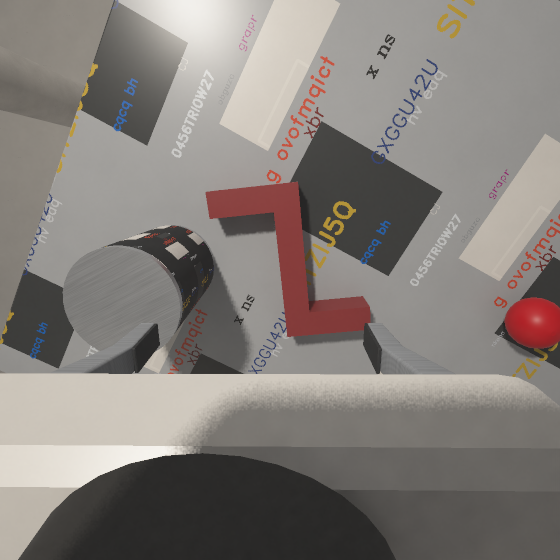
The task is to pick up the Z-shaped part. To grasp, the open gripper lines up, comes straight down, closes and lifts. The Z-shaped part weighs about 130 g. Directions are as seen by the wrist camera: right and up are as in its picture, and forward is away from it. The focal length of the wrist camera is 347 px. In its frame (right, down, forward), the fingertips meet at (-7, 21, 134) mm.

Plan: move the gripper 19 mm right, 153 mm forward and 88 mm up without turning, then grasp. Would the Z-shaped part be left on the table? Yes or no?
Yes

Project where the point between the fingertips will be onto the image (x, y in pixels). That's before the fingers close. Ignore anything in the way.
(293, 199)

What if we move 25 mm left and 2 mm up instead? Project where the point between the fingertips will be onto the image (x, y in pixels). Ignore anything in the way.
(196, 328)

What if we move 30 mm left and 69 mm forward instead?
(216, 315)

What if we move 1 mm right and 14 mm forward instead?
(264, 329)
